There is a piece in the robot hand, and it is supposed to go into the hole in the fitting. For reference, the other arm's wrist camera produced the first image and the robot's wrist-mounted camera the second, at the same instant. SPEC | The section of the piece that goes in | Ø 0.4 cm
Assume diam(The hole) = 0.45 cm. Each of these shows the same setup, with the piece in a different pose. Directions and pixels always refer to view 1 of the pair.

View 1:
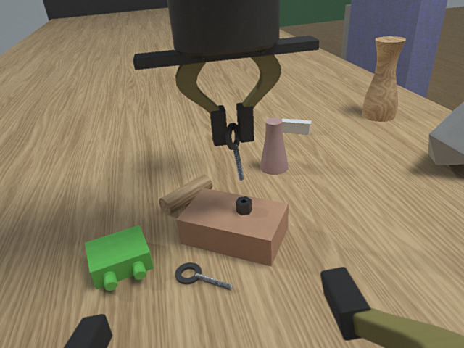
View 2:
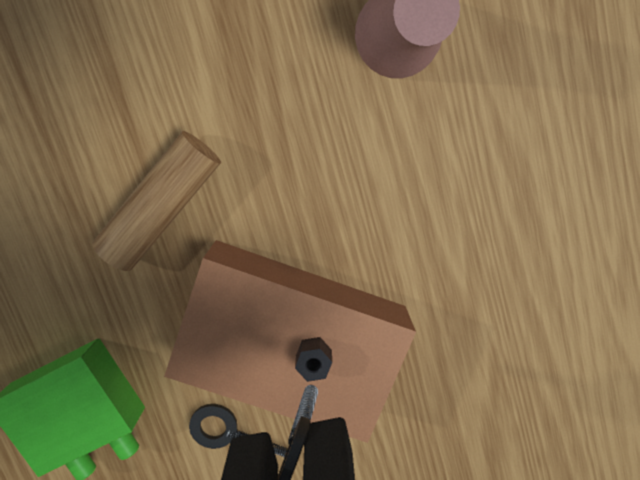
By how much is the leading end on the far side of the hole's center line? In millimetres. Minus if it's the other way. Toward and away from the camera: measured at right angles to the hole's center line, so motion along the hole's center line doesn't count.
+1.1
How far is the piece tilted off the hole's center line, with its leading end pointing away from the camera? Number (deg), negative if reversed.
-3.2
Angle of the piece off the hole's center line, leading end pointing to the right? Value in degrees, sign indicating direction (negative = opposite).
+6.8
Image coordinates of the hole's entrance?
(243, 200)
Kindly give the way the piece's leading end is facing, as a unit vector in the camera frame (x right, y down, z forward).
[0.18, 0.87, 0.46]

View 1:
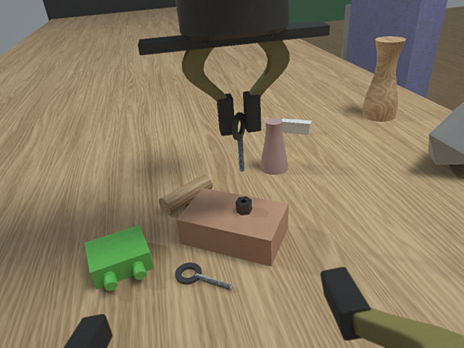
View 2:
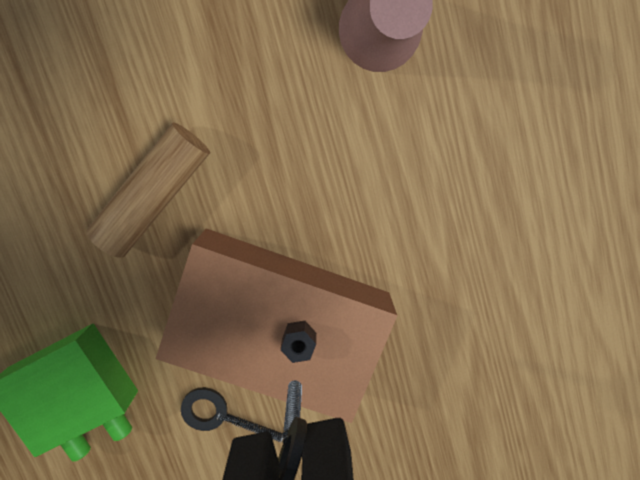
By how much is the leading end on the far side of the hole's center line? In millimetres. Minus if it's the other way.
0.0
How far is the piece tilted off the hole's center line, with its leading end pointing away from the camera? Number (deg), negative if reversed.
0.0
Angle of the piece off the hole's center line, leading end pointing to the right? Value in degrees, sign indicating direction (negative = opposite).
0.0
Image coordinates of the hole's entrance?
(243, 200)
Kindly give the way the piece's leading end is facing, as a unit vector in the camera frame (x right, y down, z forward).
[0.07, 0.85, 0.52]

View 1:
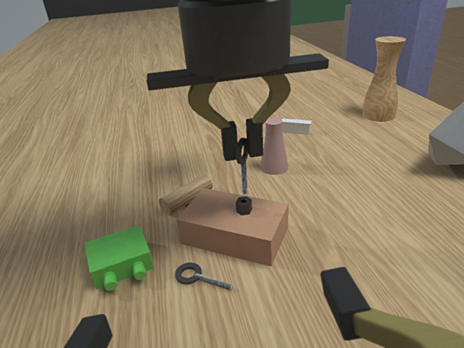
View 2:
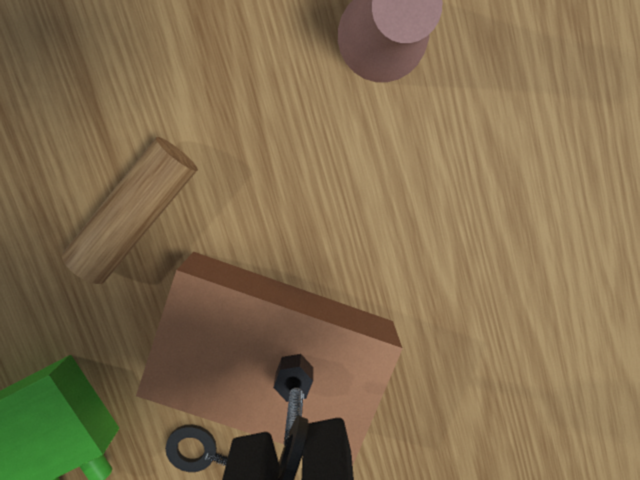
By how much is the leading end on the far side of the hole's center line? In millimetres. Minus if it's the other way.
+0.2
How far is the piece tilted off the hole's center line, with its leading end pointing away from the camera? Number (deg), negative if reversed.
-3.4
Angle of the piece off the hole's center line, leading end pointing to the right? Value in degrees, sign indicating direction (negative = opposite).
-0.1
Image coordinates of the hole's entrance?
(243, 200)
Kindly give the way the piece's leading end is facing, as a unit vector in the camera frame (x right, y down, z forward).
[0.06, 0.88, 0.47]

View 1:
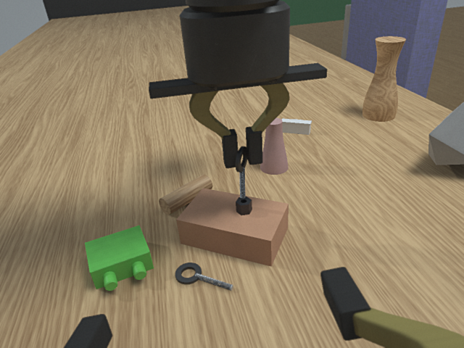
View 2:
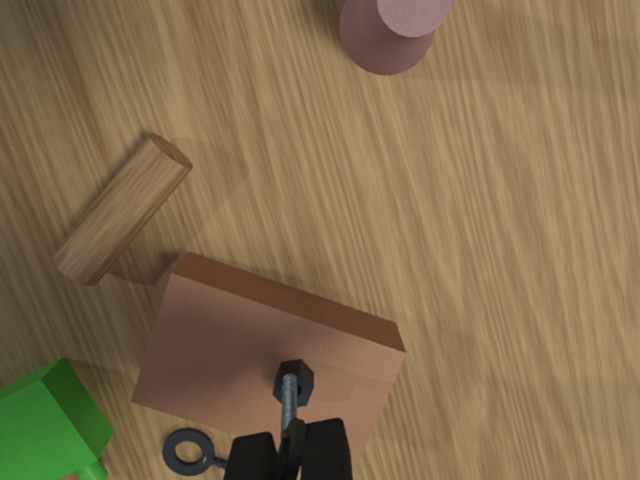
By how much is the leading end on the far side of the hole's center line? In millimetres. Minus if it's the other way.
+4.0
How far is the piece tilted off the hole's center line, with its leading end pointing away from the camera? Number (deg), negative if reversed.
+4.1
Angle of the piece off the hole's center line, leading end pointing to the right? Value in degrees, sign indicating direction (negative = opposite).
-1.8
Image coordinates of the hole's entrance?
(243, 200)
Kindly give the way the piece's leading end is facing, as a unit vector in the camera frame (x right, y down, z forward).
[0.03, 0.81, 0.58]

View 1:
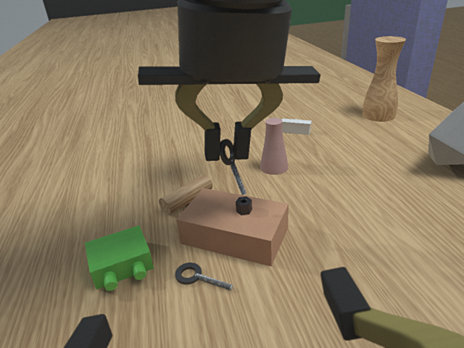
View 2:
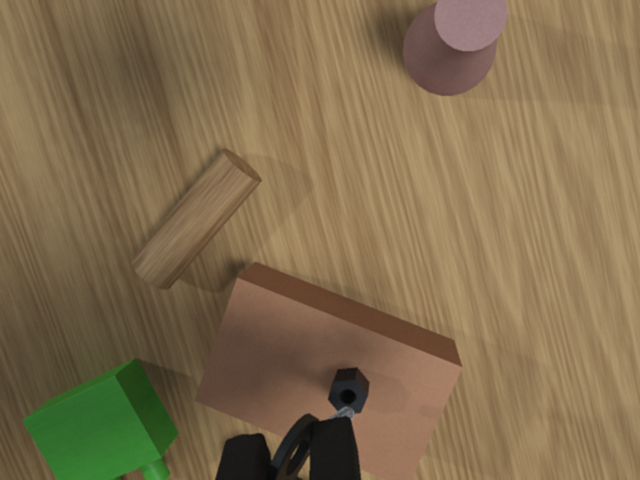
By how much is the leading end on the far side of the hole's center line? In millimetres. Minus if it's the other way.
-1.4
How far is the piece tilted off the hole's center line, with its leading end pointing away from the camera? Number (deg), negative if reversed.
-11.0
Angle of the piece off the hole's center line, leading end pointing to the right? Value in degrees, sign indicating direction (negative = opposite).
+16.6
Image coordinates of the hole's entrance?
(243, 200)
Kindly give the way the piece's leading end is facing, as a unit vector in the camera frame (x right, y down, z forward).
[0.35, 0.88, 0.33]

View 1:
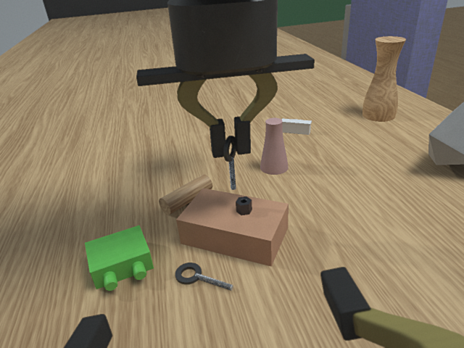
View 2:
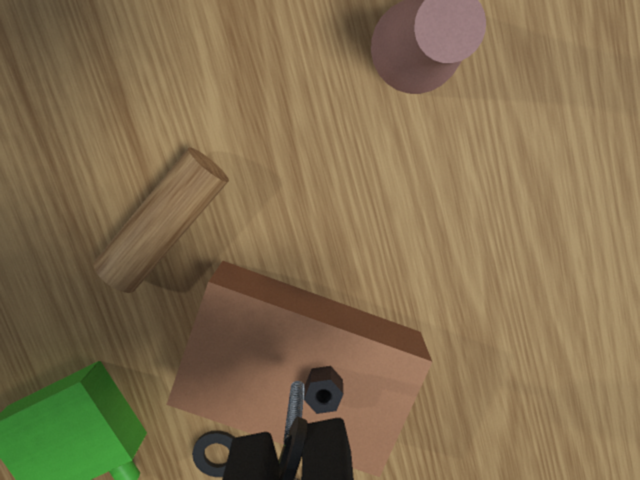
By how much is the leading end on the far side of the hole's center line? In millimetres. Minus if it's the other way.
+7.0
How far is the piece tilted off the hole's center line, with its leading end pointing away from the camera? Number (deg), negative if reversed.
0.0
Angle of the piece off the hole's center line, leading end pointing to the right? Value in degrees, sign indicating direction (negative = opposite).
0.0
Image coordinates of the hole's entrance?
(243, 200)
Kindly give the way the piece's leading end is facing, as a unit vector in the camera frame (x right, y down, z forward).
[0.07, 0.85, 0.52]
